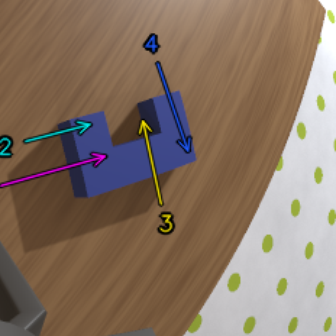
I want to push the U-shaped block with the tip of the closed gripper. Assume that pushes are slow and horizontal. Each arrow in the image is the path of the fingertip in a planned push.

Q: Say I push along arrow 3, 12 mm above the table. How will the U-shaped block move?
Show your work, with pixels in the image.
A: The push goes from (161, 204) to (142, 121).
In the image, it goes mostly up.
The center of mass is at (131, 147).
The push's line passes right of the center of mass.
Pushing up, right of the center of mass, turns it counterclockwise.
Answer: It slides, and turns counterclockwise by about 25° (seen from above).
